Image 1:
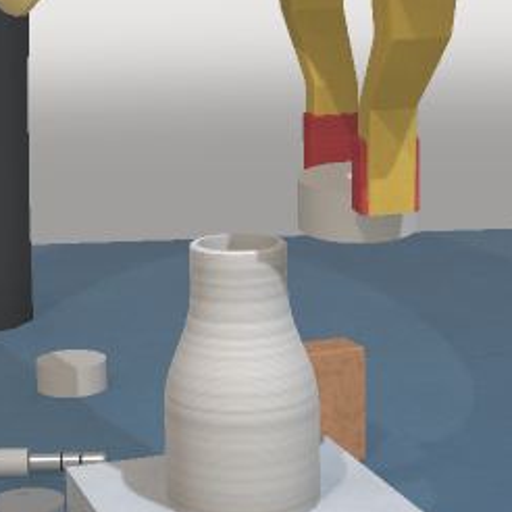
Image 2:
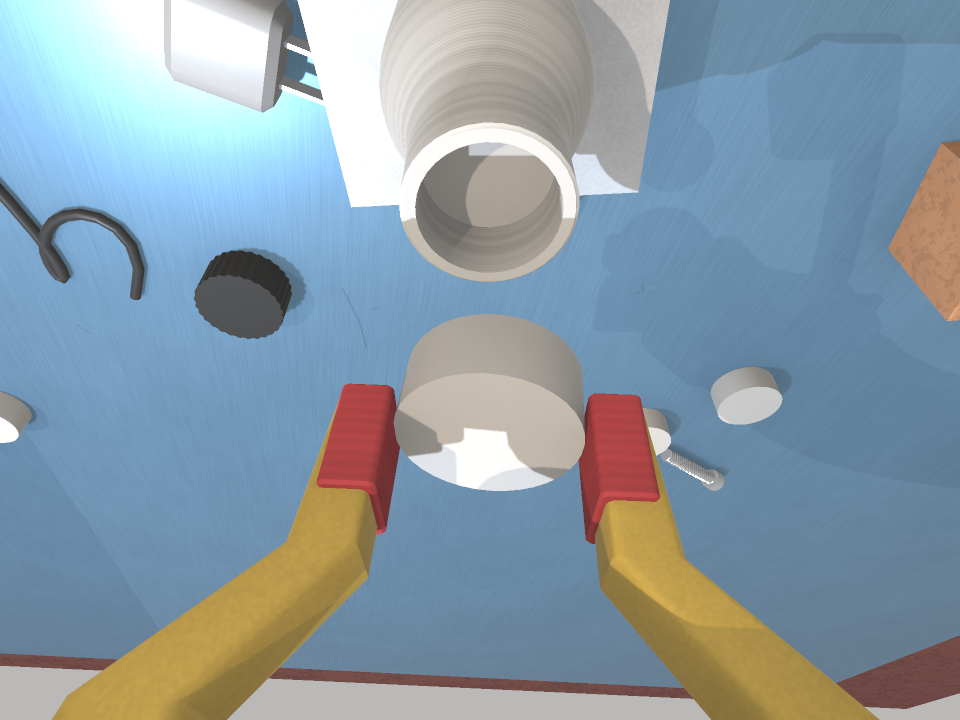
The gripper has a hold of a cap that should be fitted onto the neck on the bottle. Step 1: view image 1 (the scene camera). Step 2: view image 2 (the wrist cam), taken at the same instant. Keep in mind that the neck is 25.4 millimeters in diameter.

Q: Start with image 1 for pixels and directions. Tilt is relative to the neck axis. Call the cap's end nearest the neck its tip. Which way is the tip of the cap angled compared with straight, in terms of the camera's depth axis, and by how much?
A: Away from the camera, 5.9°
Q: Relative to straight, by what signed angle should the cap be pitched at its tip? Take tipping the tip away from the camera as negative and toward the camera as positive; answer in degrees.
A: +5.9°
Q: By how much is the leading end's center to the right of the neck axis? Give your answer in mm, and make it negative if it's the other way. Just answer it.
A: 31.5
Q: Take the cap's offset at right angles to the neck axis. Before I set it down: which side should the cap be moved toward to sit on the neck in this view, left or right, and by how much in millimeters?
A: Left, 31.5 millimeters
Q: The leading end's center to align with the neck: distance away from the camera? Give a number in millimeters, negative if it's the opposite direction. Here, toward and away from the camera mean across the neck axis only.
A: -11.4
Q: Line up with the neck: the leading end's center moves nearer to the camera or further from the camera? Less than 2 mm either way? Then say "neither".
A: Nearer
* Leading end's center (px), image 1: (358, 226)
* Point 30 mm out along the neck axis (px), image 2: (492, 372)
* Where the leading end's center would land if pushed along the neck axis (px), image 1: (358, 232)
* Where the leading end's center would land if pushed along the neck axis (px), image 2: (494, 372)
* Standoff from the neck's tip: 1.8 mm
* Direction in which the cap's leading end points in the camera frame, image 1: [0.04, 0.97, 0.25]
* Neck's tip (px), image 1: (237, 242)
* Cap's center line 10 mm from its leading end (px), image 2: (489, 422)
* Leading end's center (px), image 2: (494, 379)
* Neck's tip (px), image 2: (489, 213)
